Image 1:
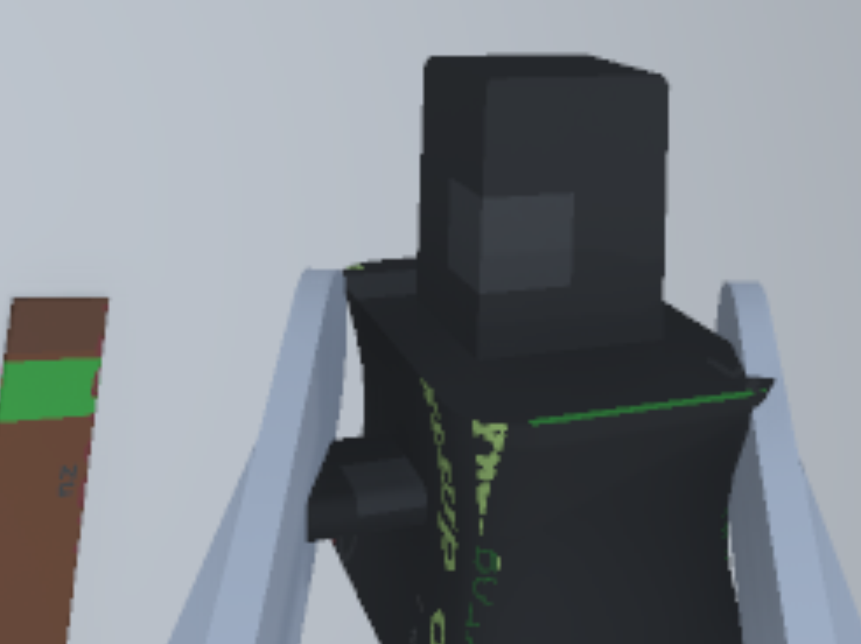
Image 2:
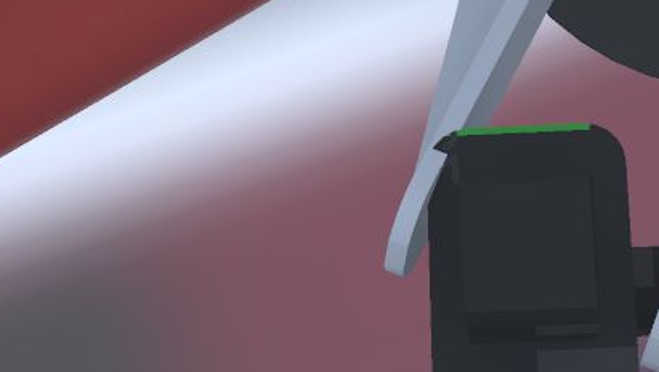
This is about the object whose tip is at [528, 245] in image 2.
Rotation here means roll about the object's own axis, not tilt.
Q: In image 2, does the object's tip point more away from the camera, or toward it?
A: toward

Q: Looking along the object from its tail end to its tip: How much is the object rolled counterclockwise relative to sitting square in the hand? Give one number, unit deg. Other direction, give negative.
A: -23
